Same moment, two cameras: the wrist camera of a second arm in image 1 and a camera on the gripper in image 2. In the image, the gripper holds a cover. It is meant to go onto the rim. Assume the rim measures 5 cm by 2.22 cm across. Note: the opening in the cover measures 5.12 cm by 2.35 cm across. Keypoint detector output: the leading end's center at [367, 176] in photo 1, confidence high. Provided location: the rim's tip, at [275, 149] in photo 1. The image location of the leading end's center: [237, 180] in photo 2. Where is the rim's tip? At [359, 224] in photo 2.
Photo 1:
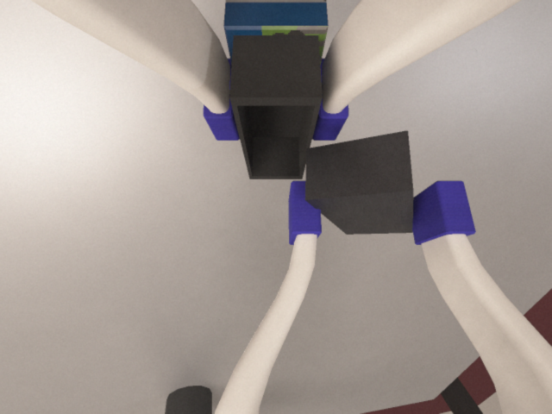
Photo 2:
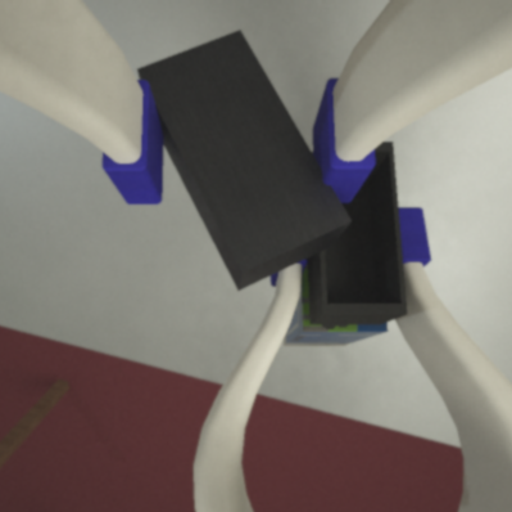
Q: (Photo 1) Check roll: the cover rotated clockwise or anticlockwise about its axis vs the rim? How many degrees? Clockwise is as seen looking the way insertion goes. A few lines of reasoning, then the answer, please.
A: Across its leading end, its midline runs from [330, 180] to [408, 171]
Matched to the rim, that would run from [330, 174] to [404, 178]
So it's rolled about 26° anticlockwise
Answer: anticlockwise, 26°
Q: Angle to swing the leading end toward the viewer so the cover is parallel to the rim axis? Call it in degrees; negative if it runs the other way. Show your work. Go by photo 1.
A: If it were straight, the cover would be seen about 68° from end-on
It's seen about 68° from end-on
Its back end leans 68 - 68 = 0°
Answer: 0
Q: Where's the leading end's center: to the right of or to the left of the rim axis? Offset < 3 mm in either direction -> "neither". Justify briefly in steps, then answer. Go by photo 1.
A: Leading end at [367, 176], rim at [275, 149]
Gap along the axis ≈ 4.7 mm
Pushed straight on, it lands at [366, 164]
Its miss has a component of 88.8 px to the right
Scale that way ≈ 2.9 px/mm
Offset = 88.8 / 2.9 = 30.6 mm
Answer: right
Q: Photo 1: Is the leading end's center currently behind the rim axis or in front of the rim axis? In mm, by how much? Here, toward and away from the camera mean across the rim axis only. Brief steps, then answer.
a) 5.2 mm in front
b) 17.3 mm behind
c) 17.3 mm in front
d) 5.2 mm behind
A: Photo 1: leading end at [367, 176], rim at [275, 149]
Photo 2: leading end at [237, 180], rim at [359, 224]
Let g be the gap along the axis, d the offset away from photo 1's camera, and s the offset to the right in photo 1
s ≈ 30.6 mm
In photo 1 it looks 9.5 mm out along the axis: 0.87 g + 0.48 d - 0.1 s = 9.5
In photo 2 it looks -32.9 mm across the axis (right is positive): -0.77 d - 0.64 s = -32.9
Solving: g = 4.9 mm, d = 17.3 mm
Answer: b
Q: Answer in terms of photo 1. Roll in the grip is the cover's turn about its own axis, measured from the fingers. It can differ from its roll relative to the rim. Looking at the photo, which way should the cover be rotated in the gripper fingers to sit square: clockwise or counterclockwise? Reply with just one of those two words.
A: clockwise
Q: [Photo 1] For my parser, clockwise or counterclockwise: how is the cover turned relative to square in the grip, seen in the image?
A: counterclockwise
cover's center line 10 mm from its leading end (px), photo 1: [368, 202]
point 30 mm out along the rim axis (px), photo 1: [275, 239]
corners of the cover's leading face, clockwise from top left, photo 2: [148, 116], [237, 81], [330, 247], [238, 291]
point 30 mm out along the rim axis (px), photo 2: [405, 166]
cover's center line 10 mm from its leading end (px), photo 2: [239, 159]
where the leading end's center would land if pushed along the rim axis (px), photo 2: [237, 188]
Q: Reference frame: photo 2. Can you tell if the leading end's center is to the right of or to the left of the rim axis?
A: left
